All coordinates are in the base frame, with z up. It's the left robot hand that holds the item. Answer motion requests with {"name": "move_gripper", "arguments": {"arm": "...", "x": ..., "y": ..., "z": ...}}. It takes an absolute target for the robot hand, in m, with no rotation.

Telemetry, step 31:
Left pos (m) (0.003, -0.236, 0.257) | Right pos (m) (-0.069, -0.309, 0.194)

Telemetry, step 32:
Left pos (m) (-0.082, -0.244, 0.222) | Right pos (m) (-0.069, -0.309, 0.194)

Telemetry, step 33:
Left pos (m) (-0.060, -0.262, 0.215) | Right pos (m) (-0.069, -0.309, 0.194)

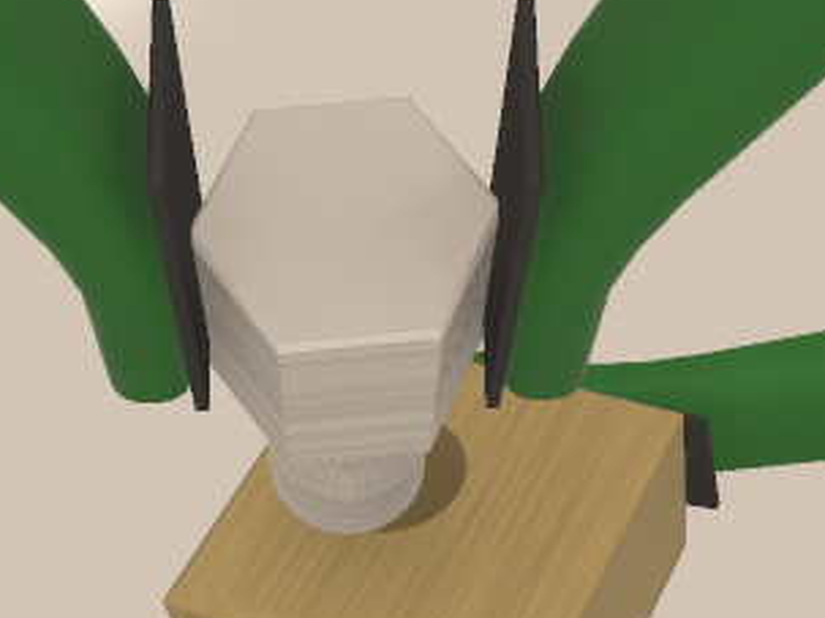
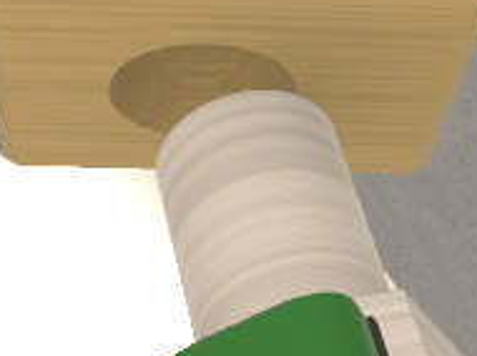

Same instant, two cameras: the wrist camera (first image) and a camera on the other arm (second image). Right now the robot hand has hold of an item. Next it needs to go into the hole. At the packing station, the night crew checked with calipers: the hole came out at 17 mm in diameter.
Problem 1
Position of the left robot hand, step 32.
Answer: (-0.082, -0.244, 0.222)

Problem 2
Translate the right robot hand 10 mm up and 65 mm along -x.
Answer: {"name": "move_gripper", "arguments": {"arm": "right", "x": -0.134, "y": -0.309, "z": 0.204}}
